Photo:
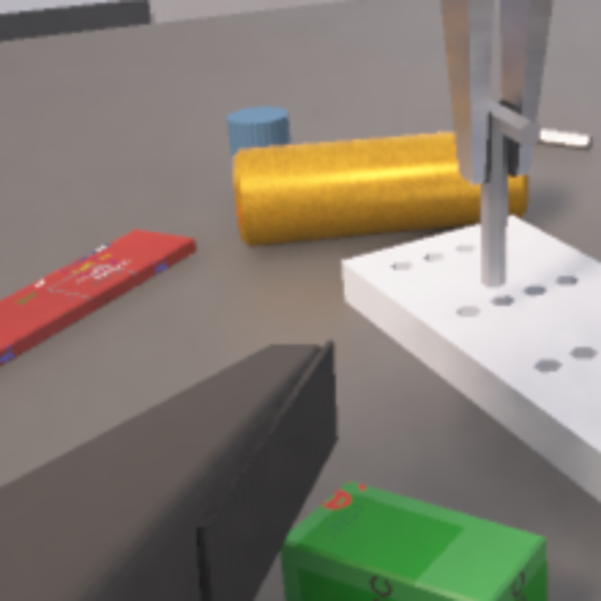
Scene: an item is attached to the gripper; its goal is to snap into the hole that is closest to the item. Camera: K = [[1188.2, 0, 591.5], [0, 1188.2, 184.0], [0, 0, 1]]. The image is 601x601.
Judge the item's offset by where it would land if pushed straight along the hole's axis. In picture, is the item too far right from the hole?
No
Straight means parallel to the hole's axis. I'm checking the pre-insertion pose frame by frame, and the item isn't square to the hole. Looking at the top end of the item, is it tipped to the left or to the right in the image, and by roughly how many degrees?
To the right, about 3°
